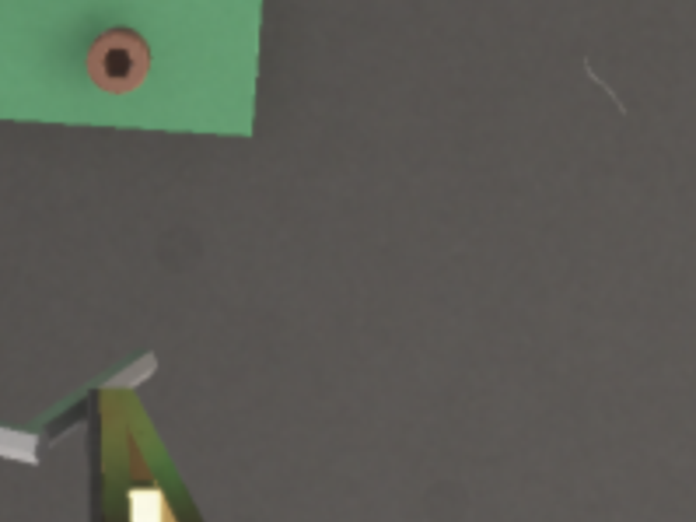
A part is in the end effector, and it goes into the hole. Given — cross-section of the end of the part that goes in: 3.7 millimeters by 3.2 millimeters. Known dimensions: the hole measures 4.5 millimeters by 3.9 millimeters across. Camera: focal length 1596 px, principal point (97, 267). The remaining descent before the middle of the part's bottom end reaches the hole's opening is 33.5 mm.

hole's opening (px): (117, 63)
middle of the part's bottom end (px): (144, 360)
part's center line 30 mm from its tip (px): (27, 443)
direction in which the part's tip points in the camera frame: [0.45, -0.25, 0.86]
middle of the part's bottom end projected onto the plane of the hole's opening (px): (165, 273)
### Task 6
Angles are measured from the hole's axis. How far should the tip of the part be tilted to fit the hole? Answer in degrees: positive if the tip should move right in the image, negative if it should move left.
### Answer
-20°
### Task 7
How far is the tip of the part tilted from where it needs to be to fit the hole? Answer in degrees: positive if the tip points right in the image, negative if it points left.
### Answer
+20°
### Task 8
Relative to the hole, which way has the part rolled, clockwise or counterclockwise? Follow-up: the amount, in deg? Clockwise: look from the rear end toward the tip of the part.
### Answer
Unclear from this view: probably between 10° clockwise and 21° counterclockwise. A closer look or another angle would help.
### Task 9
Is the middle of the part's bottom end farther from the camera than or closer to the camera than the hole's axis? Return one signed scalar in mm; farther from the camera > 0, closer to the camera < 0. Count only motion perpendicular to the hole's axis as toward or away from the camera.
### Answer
26.6
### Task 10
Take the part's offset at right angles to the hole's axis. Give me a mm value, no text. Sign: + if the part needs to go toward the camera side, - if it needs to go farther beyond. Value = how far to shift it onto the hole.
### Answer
26.6
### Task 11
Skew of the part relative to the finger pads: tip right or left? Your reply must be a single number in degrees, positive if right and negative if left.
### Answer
27
